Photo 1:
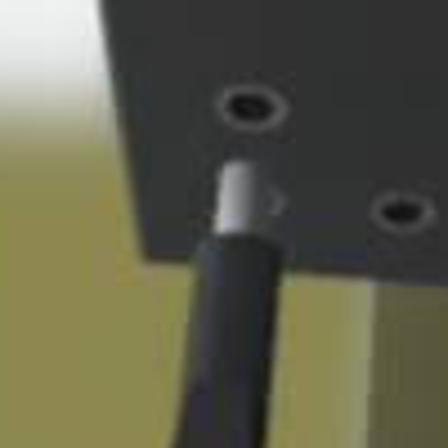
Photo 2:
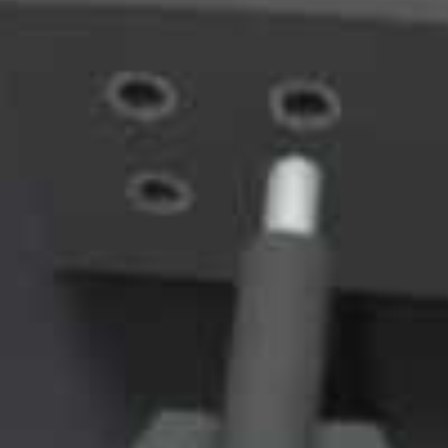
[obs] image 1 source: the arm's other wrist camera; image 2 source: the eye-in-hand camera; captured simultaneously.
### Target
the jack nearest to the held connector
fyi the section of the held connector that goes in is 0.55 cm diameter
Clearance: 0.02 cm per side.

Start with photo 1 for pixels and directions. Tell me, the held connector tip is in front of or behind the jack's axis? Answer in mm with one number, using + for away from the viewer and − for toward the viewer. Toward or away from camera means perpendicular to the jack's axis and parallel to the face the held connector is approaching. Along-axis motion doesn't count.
0
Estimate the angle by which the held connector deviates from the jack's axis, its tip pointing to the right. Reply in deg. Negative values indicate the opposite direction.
-0.7
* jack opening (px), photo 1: (251, 108)
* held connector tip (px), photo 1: (248, 171)
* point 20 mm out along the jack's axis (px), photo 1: (232, 258)
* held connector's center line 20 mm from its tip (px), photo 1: (231, 330)
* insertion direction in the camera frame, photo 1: [0.11, -0.89, 0.45]
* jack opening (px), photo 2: (305, 105)
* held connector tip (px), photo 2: (296, 169)
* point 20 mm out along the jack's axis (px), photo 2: (285, 252)
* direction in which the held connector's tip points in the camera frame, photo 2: [0.09, -0.88, 0.47]
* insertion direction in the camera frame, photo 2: [0.12, -0.87, 0.48]
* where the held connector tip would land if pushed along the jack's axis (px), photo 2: (304, 108)
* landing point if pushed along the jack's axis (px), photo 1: (256, 108)
